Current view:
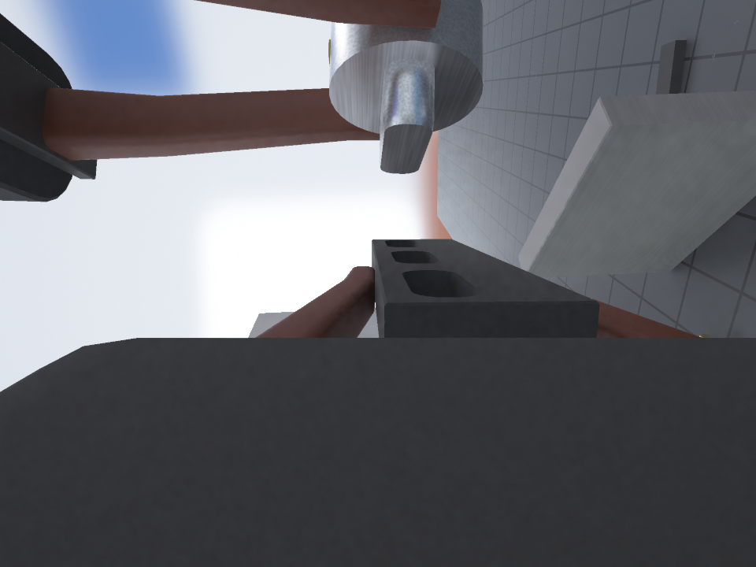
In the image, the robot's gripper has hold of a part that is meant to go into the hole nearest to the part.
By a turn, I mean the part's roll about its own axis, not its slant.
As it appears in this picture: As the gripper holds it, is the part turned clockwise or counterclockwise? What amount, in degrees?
0°
